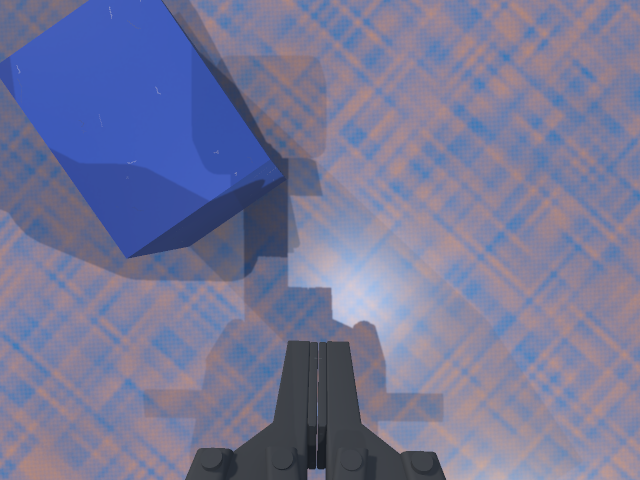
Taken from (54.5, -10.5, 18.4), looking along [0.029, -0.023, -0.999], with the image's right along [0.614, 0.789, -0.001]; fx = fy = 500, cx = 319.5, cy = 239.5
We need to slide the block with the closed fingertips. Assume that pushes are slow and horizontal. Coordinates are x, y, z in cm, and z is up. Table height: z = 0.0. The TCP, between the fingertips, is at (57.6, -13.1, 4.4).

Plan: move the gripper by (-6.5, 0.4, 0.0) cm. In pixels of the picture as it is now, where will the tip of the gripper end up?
(185, 173)

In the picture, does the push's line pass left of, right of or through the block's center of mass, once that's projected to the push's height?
Through it

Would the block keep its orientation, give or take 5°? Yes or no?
Yes
